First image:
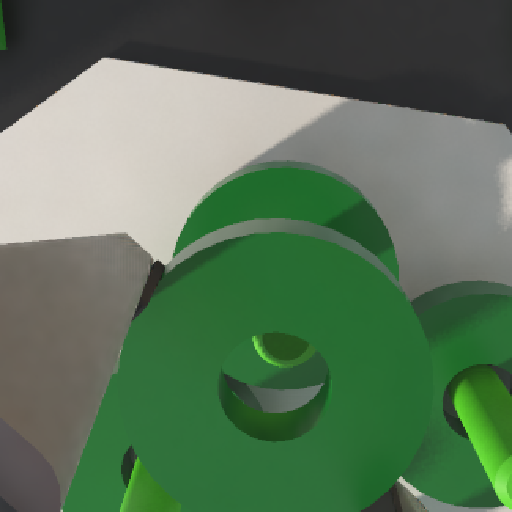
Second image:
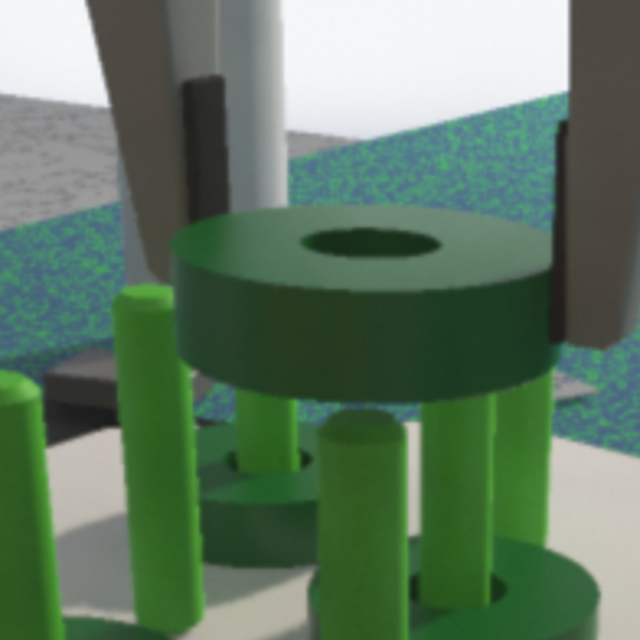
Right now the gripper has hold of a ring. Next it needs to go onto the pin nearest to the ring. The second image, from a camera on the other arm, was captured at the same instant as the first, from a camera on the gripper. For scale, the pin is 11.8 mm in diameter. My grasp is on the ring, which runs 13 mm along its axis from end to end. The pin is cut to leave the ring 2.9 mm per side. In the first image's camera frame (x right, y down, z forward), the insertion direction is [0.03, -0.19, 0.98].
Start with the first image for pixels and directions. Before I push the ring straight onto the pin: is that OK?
Yes. It's lined up and straight, so guide it straight on.
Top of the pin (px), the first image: (286,337)
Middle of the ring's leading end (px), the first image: (275,362)
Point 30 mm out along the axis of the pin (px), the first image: (288,391)
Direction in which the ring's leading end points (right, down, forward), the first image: [0.03, -0.19, 0.98]
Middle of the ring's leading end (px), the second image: (371,347)
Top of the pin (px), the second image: (362,417)
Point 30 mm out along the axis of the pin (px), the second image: (359,180)
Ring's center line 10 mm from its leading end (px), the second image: (371,269)
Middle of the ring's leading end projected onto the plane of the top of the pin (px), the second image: (372,411)
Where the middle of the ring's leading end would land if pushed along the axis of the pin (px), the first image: (275,348)
